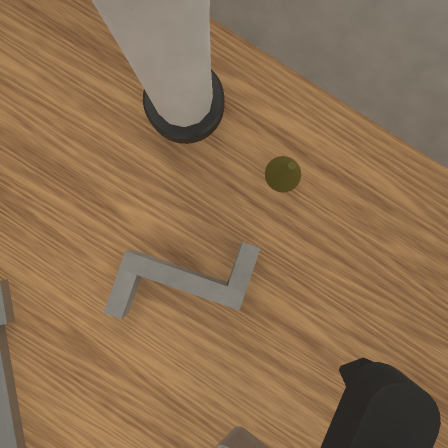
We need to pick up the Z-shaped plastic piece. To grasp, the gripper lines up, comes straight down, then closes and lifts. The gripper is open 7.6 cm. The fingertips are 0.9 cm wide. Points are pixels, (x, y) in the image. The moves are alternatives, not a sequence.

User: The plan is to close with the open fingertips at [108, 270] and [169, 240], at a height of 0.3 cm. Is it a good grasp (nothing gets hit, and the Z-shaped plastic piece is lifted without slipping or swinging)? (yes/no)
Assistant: no

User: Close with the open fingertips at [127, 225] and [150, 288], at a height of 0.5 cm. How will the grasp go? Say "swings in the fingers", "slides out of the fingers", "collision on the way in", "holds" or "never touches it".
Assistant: holds

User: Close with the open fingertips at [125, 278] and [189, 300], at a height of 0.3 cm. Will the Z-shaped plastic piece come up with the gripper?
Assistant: No

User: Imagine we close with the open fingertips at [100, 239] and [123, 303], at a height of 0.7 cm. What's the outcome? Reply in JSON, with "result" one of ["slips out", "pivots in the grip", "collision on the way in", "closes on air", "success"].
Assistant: {"result": "collision on the way in"}

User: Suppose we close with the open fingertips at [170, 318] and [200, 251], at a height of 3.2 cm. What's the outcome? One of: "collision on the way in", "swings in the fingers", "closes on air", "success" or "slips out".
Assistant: closes on air
